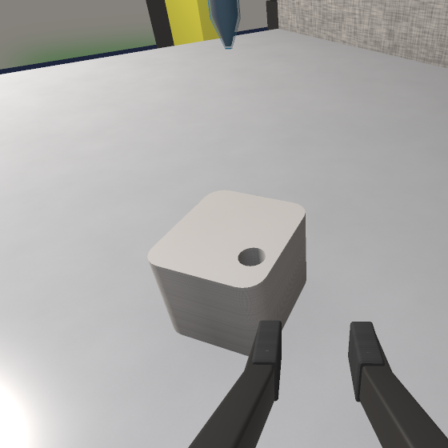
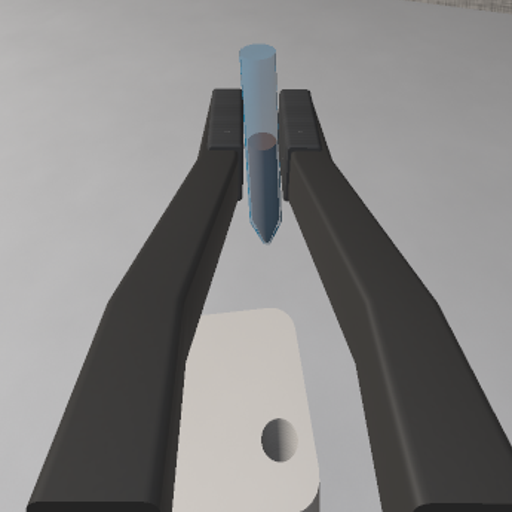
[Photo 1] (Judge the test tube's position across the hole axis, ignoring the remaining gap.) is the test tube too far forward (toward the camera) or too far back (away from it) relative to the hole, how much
too far back, 4 mm
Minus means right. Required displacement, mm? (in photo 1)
2 mm
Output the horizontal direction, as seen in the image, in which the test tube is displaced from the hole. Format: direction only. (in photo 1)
right
